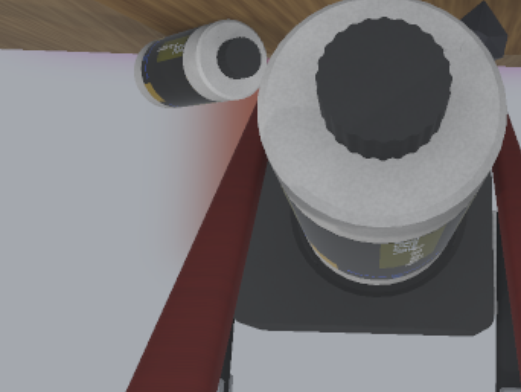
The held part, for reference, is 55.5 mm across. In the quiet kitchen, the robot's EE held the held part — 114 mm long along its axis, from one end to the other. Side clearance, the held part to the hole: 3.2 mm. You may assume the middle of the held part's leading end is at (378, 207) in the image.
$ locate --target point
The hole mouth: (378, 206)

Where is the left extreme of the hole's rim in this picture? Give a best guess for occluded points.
(295, 206)
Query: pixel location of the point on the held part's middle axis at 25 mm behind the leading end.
(379, 189)
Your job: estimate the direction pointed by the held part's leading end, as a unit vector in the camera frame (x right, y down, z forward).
[-0.04, 0.35, 0.94]
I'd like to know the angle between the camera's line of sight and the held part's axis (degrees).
13.2
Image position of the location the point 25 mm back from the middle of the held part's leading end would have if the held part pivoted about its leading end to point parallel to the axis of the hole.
(376, 189)
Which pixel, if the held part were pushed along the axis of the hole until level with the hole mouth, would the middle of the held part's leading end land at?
(379, 211)
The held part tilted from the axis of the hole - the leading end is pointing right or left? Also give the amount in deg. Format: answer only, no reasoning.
2.5° left
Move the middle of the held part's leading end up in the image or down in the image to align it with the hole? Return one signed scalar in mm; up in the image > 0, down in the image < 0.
2
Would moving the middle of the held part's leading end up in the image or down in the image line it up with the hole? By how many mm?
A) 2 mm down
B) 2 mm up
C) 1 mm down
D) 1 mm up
B
